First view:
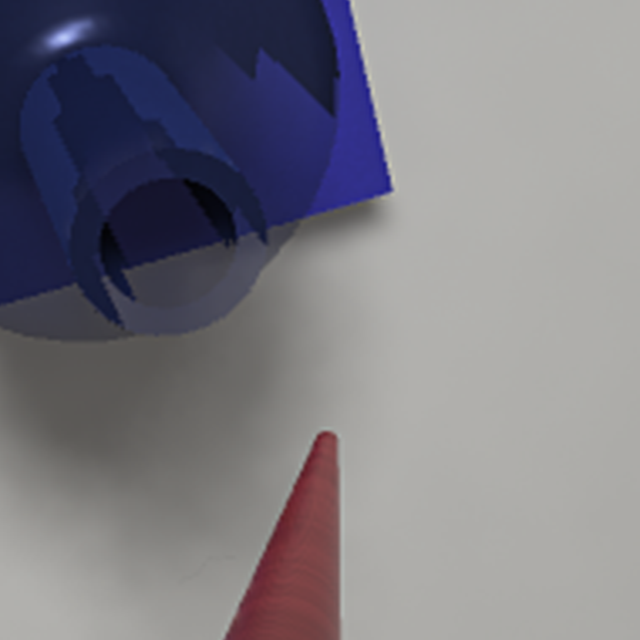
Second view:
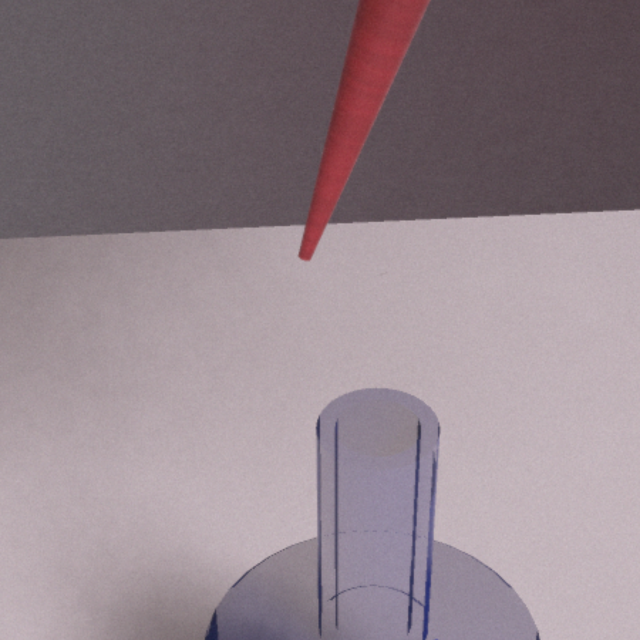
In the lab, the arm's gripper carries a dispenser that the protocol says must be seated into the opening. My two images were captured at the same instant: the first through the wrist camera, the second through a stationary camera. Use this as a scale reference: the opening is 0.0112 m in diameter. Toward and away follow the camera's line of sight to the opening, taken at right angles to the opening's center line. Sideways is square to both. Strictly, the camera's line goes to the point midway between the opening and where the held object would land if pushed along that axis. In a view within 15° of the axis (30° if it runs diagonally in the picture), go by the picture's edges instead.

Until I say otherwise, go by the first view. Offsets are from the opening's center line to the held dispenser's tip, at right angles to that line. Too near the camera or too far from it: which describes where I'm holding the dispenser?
Too far from it.
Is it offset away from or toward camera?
Away
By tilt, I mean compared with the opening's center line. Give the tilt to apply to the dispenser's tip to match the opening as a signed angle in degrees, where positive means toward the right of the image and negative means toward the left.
-17.5°
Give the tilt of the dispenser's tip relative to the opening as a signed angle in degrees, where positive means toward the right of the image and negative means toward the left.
+17.5°
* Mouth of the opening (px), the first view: [168, 243]
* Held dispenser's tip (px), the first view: [327, 441]
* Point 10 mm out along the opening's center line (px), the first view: [191, 283]
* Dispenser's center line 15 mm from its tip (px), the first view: [306, 539]
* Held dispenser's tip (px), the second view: [304, 257]
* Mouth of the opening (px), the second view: [378, 427]
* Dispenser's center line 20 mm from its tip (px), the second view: [355, 109]
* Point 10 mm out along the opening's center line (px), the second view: [379, 367]
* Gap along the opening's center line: 22.7 mm
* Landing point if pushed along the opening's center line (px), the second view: [307, 399]
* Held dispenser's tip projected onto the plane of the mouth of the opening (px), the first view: [257, 330]
